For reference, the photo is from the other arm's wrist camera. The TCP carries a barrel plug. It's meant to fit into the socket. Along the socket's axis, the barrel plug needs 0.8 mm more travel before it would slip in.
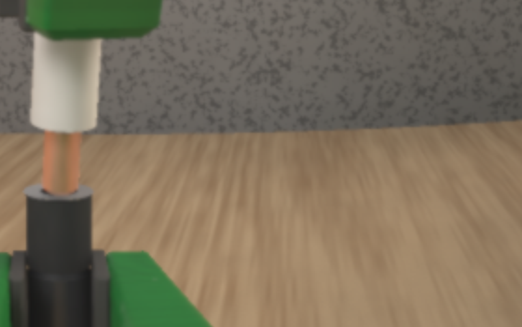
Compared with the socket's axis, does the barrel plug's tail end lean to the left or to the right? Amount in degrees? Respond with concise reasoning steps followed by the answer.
Tip at [59, 191]
20 mm back along its center line: [66, 64]
If it were straight, that would be at [59, 61]
The difference has a component of 7.0 px to the right
At about 6.72 px/mm, that's 7.0 / 6.72 = 1.0 mm
Its tail end leans asin(1.0 / 20) = 3° that way, so its tip points to the left
Answer: 3° right
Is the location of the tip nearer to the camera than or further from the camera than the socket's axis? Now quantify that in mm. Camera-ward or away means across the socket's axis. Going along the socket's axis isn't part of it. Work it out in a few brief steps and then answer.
Tip at [59, 191], socket at [58, 191]
Gap along the axis ≈ 0.8 mm
Pushed straight in, it lands at [59, 196]
Its miss has a component of 5.0 px nearer to the camera
Scale that way ≈ 1.62 px/mm
Offset = 5.0 / 1.62 = 3.1 mm
Answer: 3.1 mm nearer
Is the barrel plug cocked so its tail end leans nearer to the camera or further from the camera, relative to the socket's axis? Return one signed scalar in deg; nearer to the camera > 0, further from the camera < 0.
+6
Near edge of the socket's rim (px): [58, 195]
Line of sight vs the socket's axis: 76°
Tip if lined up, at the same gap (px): [58, 186]
